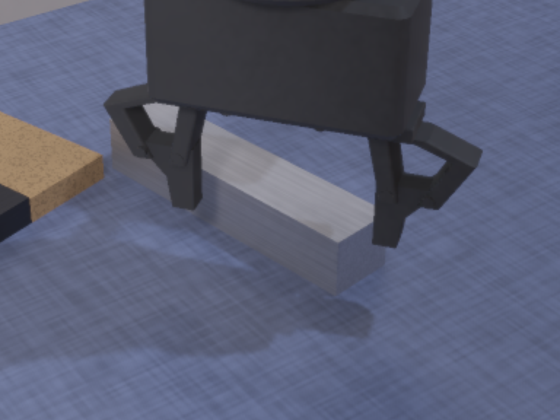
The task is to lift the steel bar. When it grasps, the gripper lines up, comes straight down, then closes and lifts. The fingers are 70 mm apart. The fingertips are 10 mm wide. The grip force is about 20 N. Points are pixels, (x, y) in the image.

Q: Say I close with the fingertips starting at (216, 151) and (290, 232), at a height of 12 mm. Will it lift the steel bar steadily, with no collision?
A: No.
